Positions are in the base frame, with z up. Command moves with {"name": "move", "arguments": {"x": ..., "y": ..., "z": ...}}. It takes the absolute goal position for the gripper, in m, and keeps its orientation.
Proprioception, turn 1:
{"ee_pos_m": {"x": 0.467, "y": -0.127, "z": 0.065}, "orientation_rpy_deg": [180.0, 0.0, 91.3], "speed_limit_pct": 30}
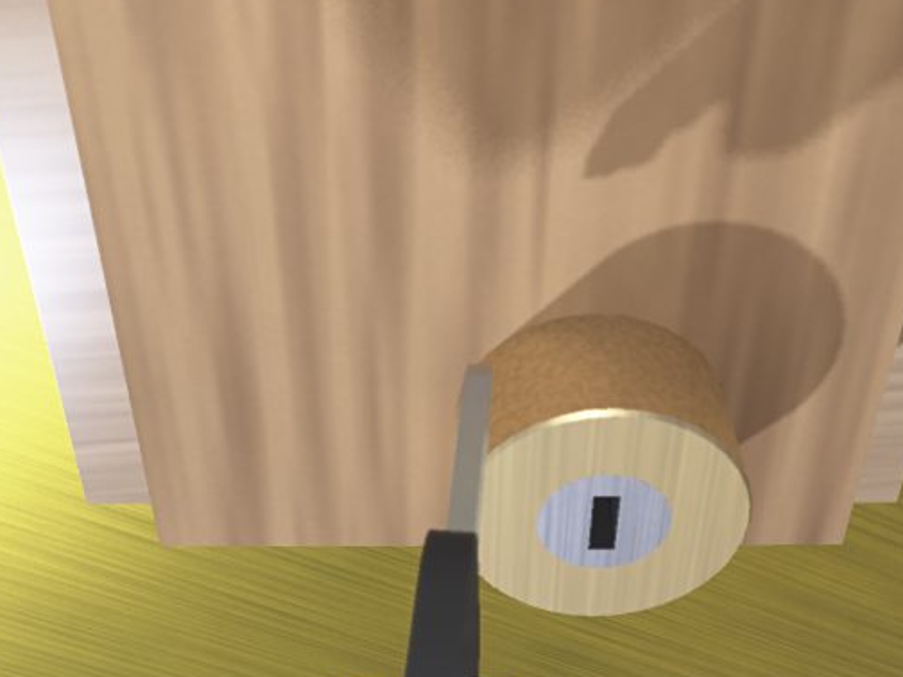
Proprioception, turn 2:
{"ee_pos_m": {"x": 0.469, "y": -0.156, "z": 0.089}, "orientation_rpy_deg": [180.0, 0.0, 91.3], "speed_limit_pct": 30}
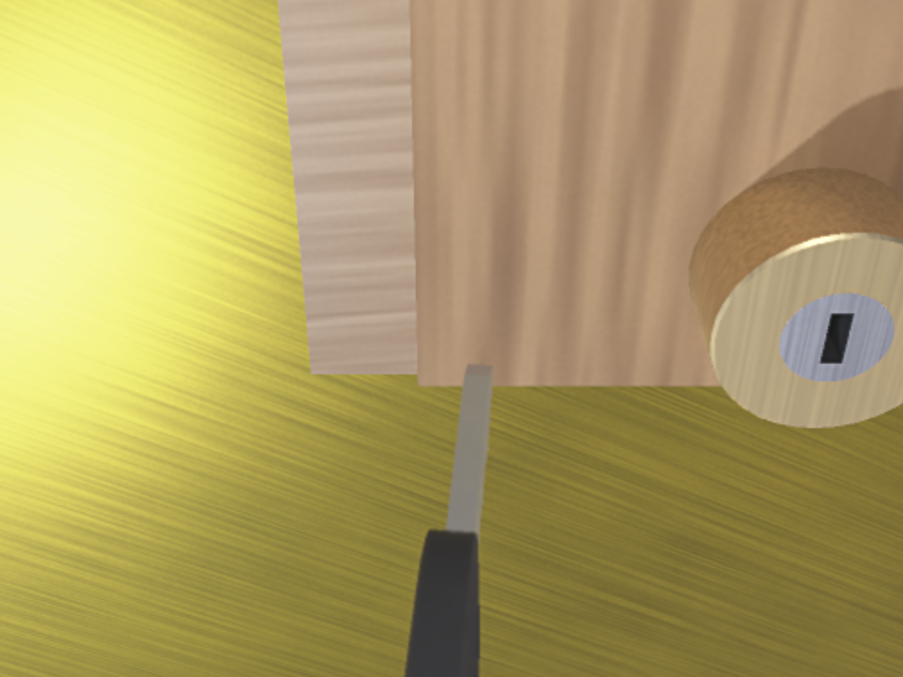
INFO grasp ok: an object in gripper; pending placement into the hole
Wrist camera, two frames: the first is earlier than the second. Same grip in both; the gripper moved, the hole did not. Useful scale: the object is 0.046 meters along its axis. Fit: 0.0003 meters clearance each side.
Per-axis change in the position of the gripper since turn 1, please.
{"x": 0.002, "y": -0.029, "z": 0.024}

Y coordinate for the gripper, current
-0.156

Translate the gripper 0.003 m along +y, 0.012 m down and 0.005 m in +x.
{"name": "move", "arguments": {"x": 0.474, "y": -0.153, "z": 0.077}}
